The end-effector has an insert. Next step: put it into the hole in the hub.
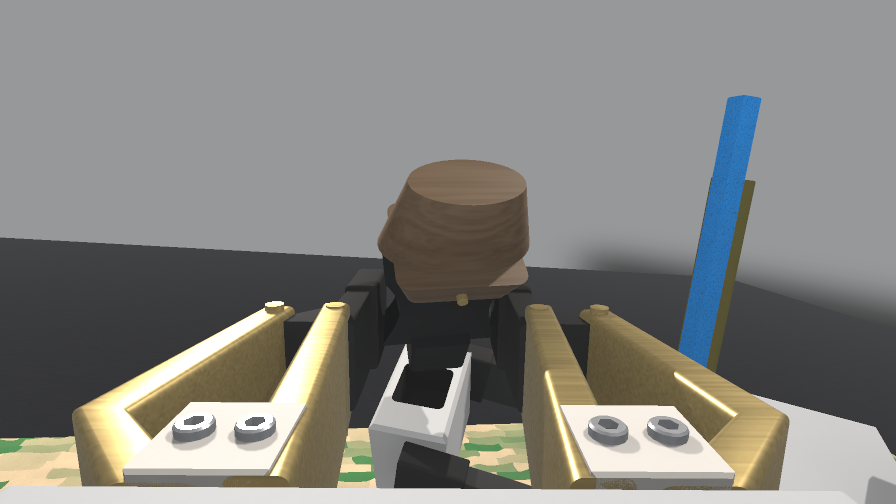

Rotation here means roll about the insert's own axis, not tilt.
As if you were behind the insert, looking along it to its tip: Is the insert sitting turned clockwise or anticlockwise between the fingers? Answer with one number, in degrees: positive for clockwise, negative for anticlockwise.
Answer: -10
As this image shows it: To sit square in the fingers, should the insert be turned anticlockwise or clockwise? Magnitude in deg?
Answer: Clockwise, 10 deg
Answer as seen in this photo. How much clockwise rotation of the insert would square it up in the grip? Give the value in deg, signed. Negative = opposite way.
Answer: 10
